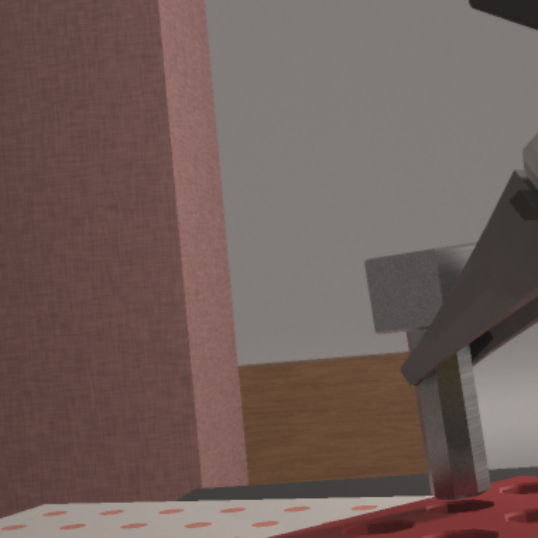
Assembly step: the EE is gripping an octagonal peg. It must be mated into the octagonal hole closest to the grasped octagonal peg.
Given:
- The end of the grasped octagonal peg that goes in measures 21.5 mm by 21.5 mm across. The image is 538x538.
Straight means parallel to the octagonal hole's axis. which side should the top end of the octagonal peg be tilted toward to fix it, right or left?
right
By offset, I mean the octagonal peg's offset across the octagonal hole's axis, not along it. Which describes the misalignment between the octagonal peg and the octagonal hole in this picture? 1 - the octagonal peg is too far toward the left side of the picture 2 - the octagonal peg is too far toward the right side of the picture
2
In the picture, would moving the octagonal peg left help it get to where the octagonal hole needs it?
Yes
